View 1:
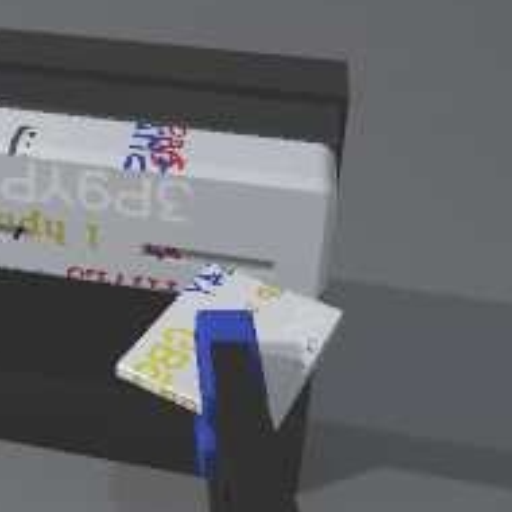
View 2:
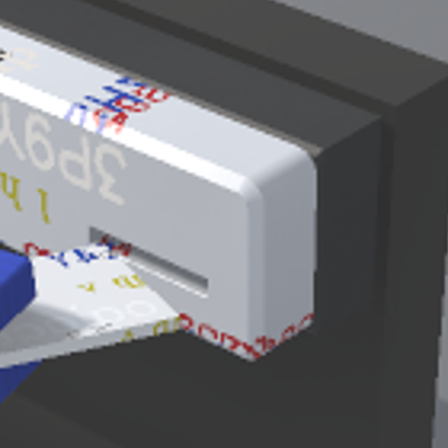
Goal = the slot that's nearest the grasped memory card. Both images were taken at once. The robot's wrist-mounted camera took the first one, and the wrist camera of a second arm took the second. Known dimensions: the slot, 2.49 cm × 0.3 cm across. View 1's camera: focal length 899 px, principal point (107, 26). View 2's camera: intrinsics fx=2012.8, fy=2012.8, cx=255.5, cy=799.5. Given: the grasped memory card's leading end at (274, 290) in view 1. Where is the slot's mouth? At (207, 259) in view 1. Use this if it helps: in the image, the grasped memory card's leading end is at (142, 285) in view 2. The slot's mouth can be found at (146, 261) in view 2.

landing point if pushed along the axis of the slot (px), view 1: (277, 238)
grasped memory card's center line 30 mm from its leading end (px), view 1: (195, 395)
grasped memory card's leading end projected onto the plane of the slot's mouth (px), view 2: (206, 247)

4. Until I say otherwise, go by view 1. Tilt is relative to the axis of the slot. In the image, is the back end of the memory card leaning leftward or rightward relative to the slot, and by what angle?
Leftward, 20.1°

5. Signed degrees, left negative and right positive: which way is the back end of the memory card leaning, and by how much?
-20.1°
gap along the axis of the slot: 14 mm

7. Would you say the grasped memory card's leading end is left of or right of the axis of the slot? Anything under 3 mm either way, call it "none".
right

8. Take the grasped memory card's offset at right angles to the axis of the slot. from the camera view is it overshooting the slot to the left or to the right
to the right
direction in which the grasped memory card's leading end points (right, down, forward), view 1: [0.53, -0.27, 0.81]
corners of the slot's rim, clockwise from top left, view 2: (88, 226), (206, 279), (206, 297), (89, 243)

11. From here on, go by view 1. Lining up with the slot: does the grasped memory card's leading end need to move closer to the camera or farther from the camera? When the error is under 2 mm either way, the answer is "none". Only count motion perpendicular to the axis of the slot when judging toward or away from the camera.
farther

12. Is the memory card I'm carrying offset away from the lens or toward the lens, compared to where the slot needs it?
It's offset toward the lens.
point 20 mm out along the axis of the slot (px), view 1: (194, 333)

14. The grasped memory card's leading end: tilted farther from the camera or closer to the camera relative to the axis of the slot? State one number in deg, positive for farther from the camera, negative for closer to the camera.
4.7

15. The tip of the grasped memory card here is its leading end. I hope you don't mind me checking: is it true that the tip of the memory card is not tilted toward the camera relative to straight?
Yes
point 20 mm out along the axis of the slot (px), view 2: (57, 313)

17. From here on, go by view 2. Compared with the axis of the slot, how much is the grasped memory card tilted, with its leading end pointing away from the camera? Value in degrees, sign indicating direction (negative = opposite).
-12.2
